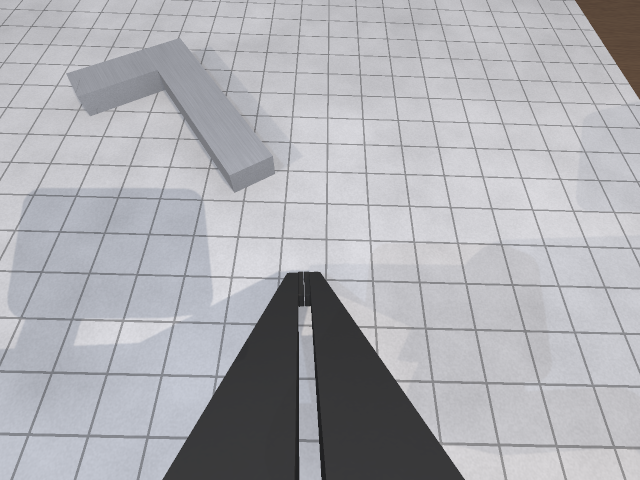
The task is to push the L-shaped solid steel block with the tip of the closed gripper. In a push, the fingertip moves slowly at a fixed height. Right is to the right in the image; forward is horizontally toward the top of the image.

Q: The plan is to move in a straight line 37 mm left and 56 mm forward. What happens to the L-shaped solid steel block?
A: It slides along with almost no turn.

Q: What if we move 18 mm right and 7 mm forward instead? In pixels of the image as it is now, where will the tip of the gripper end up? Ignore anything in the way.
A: (353, 260)

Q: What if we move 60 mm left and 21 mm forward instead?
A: (149, 224)

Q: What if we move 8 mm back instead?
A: (302, 296)
